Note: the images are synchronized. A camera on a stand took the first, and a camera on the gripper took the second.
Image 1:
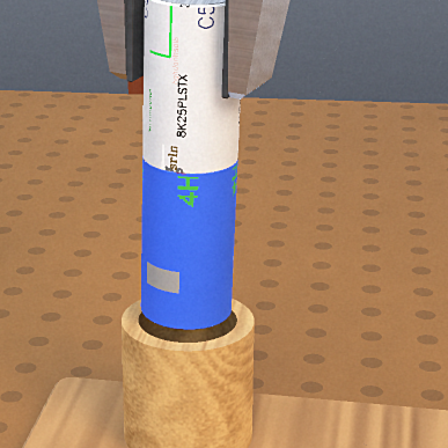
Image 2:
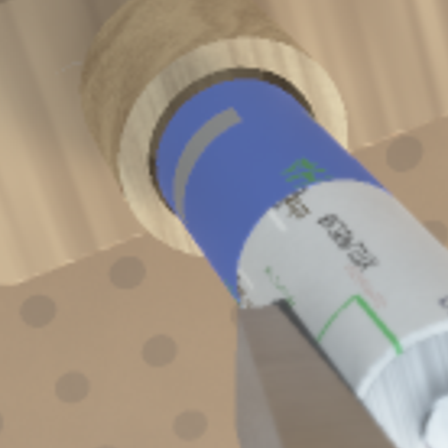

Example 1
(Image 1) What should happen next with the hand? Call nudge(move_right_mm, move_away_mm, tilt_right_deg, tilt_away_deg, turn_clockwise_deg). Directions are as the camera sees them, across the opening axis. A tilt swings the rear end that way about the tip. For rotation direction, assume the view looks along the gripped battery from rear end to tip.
nudge(0.3, -0.5, -2, 1, 0)
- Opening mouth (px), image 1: (187, 319)
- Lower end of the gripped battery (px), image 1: (186, 309)
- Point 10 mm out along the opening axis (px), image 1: (187, 274)
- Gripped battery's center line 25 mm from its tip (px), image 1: (189, 195)
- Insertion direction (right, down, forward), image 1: [0.02, 0.92, 0.38]
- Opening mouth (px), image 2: (233, 151)
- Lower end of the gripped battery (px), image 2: (233, 155)
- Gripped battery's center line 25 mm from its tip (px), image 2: (301, 236)
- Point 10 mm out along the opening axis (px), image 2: (255, 180)
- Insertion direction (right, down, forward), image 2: [-0.05, -0.47, 0.88]
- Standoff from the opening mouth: 2.1 mm
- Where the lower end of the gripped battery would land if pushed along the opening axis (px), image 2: (229, 149)
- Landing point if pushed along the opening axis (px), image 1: (186, 318)
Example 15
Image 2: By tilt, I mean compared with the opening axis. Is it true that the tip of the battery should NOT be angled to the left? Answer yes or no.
yes
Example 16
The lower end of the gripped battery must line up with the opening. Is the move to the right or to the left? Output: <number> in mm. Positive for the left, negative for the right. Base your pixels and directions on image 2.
-0.5
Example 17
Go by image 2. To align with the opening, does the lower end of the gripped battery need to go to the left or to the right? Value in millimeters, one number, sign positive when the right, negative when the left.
0.5
